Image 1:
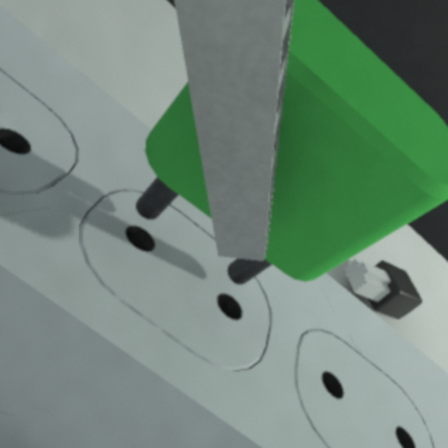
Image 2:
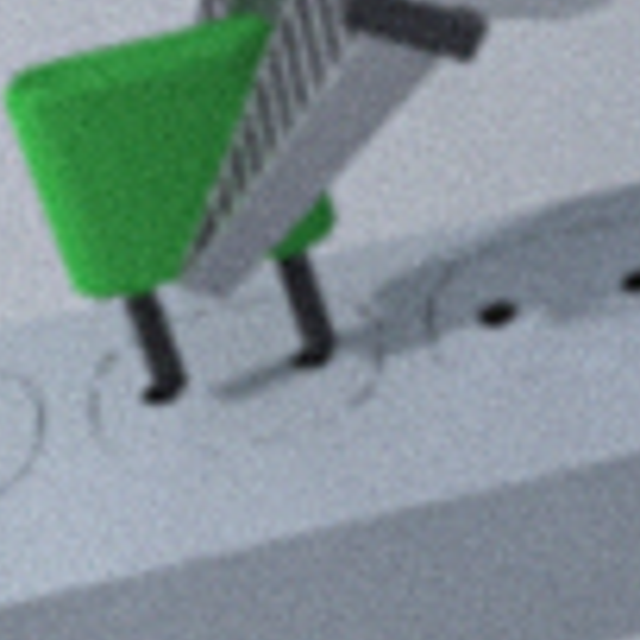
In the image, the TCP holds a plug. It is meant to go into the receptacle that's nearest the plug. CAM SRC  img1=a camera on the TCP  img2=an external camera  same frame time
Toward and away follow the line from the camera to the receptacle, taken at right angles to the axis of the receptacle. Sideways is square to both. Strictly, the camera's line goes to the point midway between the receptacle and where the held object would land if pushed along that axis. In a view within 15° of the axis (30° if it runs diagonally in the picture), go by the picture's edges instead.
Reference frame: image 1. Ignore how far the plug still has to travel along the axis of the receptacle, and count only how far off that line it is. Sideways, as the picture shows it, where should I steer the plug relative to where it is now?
Further right

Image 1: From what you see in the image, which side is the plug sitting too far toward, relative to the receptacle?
The left

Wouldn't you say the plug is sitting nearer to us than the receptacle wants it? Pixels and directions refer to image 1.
No

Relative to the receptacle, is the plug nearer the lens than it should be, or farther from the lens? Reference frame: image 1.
Farther

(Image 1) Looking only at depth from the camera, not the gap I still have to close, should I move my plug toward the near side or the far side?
Toward the near side.

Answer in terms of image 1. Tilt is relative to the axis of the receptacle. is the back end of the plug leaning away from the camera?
no

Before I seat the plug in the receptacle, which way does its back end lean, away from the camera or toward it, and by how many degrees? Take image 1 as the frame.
Toward the camera, by 18 degrees.

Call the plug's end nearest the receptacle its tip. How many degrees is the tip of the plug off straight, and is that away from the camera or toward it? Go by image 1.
18°, away from the camera

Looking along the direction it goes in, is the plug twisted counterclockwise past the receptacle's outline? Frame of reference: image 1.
Yes.

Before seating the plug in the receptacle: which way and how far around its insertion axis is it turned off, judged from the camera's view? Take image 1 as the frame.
counterclockwise 3°
